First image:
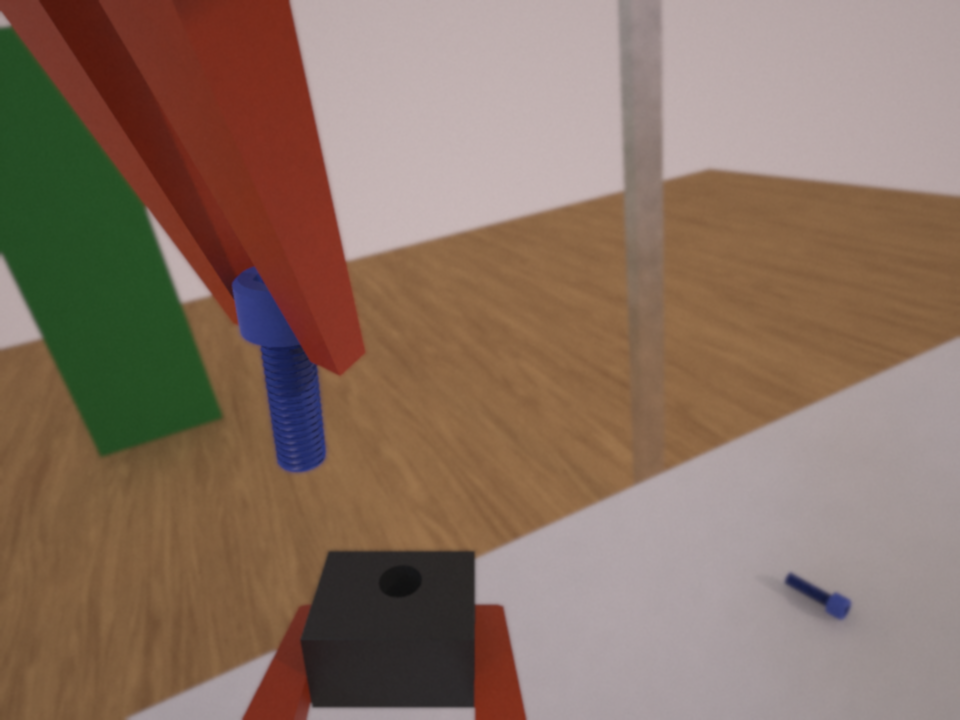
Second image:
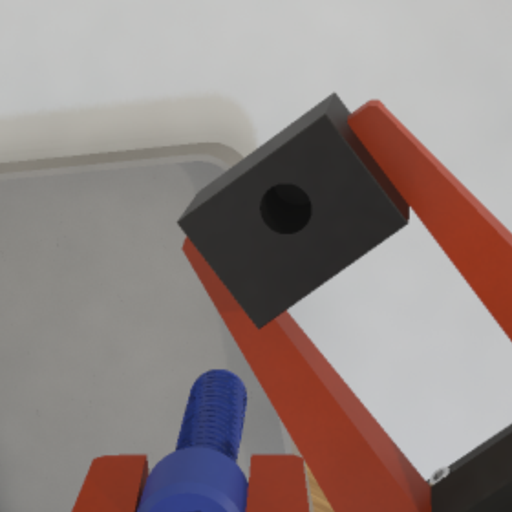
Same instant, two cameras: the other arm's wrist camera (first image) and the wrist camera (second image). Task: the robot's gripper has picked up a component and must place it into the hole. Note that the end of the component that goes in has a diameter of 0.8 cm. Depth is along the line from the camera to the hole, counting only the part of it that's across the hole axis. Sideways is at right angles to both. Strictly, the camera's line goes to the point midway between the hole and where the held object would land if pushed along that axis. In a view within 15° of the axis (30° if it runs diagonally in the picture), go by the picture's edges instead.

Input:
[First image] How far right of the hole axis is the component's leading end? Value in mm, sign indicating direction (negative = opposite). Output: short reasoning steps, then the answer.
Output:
Tip at (302, 458), hole at (400, 580)
Gap along the axis ≈ 36.2 mm
Pushed straight in, it lands at (325, 618)
Its miss has a component of 78.3 px left
Scale that way ≈ 5.25 px/mm
Offset = 78.3 / 5.25 = 14.9 mm
Final answer: -14.9
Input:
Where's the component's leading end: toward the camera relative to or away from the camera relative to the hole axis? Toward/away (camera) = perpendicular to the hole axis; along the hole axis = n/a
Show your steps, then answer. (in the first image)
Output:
The first image: tip at (302, 458), hole at (400, 580)
The second image: tip at (219, 394), hole at (285, 208)
Let g be the gap along the axis, d the offset away from the first image's camera, and s the offset to the right in the first image
s ≈ -14.9 mm
In the first image it looks 20.8 mm out along the axis: 0.71 g + 0.7 d + 0.06 s = 20.8
In the second image it looks 1.5 mm across the axis (right is positive): -0.96 d + 0.27 s = 1.5
Solving: g = 36.2 mm, d = -5.8 mm
Final answer: Toward
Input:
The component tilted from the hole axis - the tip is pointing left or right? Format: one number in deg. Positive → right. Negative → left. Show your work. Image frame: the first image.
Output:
Tip at (302, 458)
20 mm back along its center line: (288, 351)
If it were straight, that would be at (285, 346)
The difference has a component of 3.3 px right
At about 7.01 px/mm, that's 3.3 / 7.01 = 0.5 mm
Its tail end leans asin(0.5 / 20) = 1° that way, so its tip points left
Final answer: -1
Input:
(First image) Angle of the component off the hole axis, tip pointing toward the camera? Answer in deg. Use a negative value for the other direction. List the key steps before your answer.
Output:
Tip at (302, 458)
20 mm back along its center line: (288, 351)
If it were straight, that would be at (285, 346)
The difference has a component of 4.5 px toward the camera
At about 2.69 px/mm, that's 4.5 / 2.69 = 1.7 mm
Its tail end leans asin(1.7 / 20) = 5° that way, so its tip points away from the camera
Final answer: -5
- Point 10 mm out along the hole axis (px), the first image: (397, 542)
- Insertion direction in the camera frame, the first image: [0.00, 0.90, 0.43]
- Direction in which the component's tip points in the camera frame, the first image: [-0.04, 0.87, 0.49]
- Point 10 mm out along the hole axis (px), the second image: (278, 227)
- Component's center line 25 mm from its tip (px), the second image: (196, 501)
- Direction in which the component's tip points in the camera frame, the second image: [0.01, -0.13, 0.99]
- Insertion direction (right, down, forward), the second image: [0.09, -0.10, 0.99]
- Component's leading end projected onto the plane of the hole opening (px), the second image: (258, 296)
